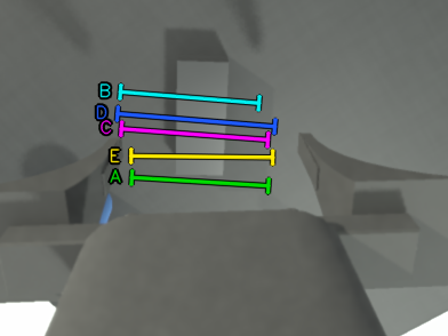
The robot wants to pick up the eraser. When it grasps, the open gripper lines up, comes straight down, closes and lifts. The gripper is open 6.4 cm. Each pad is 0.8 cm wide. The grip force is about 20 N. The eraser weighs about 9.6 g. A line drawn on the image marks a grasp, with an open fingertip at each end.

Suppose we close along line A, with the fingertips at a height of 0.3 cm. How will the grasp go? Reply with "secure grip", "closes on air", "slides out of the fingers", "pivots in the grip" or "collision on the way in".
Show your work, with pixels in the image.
Open fingertips: (131, 177) and (268, 185)
Way in: clear.
Between the pads: nothing. They close 0.5 cm to the side of it.
Answer: closes on air
